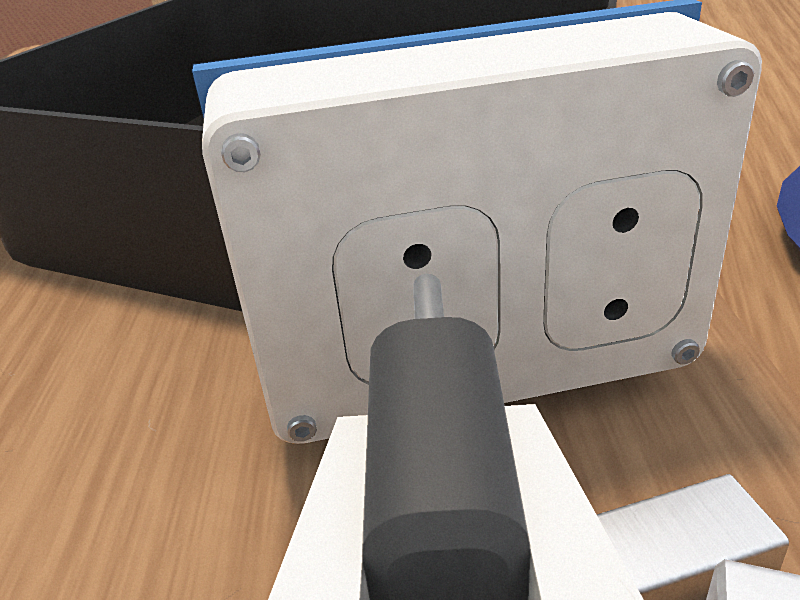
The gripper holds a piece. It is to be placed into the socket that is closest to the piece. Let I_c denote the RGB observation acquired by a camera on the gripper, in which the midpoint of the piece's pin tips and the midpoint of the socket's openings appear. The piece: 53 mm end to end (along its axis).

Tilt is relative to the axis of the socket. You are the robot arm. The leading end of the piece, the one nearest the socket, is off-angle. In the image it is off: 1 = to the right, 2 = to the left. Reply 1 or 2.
1
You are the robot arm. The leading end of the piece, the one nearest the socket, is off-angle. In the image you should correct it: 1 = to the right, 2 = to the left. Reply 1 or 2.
2
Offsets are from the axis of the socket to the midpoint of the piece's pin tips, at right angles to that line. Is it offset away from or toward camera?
Away
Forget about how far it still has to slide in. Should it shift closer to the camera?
Yes
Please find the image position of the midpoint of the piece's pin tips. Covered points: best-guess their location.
(430, 330)
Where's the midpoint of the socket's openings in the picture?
(421, 303)
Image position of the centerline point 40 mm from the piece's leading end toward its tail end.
(444, 531)
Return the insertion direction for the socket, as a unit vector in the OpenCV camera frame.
[-0.20, -0.54, 0.82]
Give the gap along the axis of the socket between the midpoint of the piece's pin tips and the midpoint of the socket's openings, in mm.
7 mm
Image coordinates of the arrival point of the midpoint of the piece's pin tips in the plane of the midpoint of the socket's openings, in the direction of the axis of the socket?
(421, 308)
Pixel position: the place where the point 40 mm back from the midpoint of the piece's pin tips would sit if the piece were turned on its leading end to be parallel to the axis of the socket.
(505, 521)
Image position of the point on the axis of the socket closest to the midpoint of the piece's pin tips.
(429, 325)
